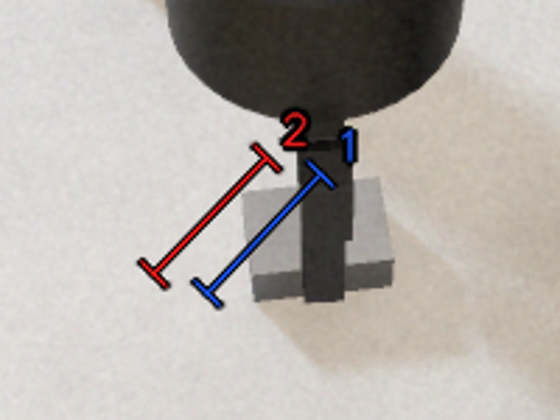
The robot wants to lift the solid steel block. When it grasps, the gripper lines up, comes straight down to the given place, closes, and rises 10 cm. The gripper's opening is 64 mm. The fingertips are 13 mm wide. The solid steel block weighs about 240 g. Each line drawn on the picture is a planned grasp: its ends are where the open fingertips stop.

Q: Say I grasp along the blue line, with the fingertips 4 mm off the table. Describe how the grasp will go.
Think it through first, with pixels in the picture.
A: Open fingertips: (207, 293) and (320, 174)
Way in: clear.
The fingers overlap it by 14 mm from their tips.
They meet a corner or a slope.
That's too steep for friction to hold.
Answer: It slips out as the fingers close.
